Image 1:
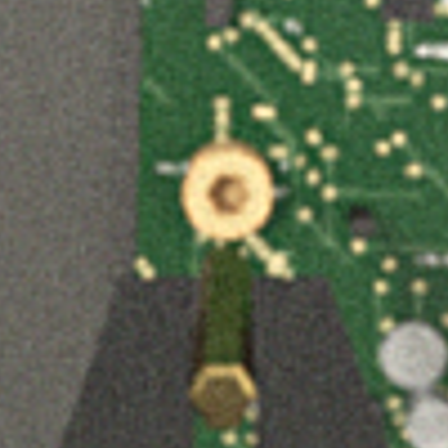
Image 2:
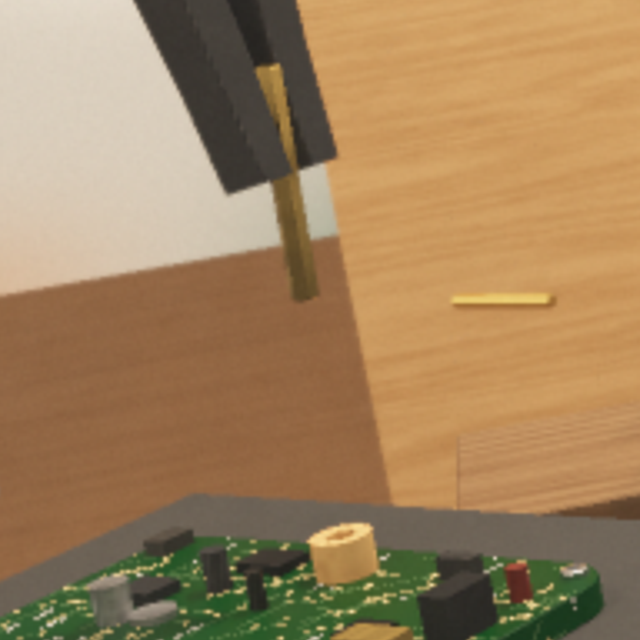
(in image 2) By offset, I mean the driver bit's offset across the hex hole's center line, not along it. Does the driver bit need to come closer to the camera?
No.
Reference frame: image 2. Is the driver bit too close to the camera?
Yes.
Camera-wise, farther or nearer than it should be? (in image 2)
Nearer
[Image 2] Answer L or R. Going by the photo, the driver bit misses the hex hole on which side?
R
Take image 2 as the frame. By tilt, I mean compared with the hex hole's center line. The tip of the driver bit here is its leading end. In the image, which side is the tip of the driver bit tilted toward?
Left
